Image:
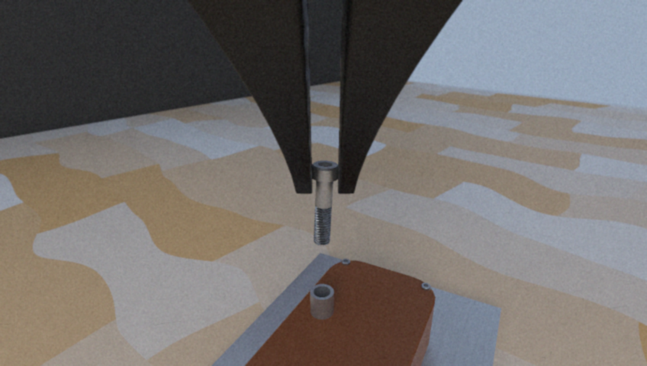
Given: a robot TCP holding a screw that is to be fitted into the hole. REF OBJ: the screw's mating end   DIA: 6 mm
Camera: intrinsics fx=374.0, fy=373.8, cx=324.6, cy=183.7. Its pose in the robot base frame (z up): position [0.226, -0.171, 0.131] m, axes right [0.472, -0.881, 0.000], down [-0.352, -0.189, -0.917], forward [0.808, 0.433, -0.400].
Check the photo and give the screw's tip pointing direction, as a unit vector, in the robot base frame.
[-0.04, 0.03, -1.00]
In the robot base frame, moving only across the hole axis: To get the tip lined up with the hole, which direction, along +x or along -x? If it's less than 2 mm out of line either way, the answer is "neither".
neither
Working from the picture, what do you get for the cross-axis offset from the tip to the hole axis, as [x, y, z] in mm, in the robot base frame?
[0.0, 0.0, 0.0]
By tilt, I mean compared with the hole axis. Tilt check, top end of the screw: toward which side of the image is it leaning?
Right
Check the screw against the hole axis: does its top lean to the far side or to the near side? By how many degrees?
Far side, 1°
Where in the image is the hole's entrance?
(322, 291)
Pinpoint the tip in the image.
(321, 241)
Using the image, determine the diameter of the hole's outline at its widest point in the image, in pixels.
17 px
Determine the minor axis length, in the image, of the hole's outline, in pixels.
11 px
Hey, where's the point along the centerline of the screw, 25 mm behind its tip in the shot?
(324, 176)
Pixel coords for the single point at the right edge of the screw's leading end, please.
(329, 242)
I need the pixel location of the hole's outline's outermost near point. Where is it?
(322, 297)
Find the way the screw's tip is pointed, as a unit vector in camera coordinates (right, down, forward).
[-0.04, 0.93, 0.38]
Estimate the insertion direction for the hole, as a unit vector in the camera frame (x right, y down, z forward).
[0.00, 0.92, 0.40]
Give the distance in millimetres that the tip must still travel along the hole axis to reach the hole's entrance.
22.3 mm
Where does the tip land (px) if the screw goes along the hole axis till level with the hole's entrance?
(321, 291)
